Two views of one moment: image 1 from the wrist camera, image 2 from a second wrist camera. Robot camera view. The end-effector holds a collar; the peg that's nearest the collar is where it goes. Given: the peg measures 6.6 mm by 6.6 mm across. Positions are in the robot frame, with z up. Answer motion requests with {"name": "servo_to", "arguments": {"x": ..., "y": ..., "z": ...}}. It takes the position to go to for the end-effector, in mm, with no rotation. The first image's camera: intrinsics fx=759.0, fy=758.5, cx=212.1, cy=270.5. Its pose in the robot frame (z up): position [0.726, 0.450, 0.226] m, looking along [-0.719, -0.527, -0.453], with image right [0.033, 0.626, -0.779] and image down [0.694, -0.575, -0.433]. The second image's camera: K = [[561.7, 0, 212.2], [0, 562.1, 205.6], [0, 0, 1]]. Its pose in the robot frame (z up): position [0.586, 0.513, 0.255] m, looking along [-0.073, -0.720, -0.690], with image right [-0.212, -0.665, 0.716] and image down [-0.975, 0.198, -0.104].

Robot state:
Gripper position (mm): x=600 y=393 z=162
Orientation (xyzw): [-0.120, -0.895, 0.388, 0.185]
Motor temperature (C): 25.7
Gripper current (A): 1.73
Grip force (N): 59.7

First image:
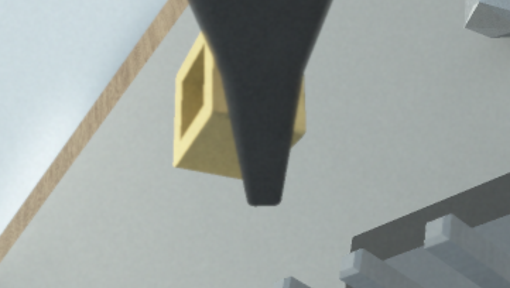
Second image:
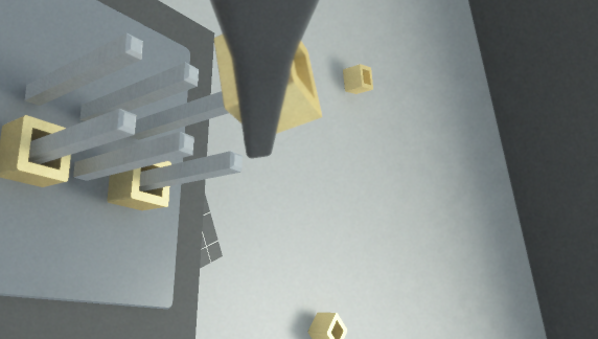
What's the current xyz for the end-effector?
x=600 y=393 z=162
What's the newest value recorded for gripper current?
1.73 A
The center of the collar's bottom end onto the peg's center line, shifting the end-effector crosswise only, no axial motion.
{"name": "servo_to", "arguments": {"x": 602, "y": 392, "z": 162}}
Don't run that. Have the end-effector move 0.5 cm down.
{"name": "servo_to", "arguments": {"x": 600, "y": 393, "z": 157}}
